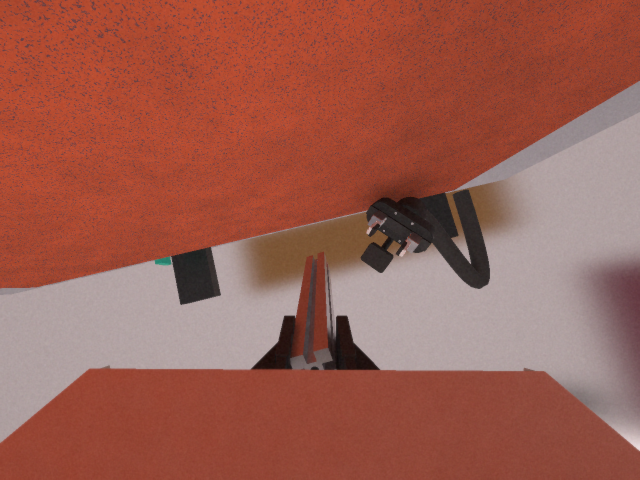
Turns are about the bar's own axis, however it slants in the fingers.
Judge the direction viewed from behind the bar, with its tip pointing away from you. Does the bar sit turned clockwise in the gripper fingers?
No
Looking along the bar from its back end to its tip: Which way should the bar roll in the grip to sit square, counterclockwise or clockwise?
Clockwise
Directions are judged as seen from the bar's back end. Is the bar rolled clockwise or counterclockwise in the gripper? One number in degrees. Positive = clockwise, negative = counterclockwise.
-19
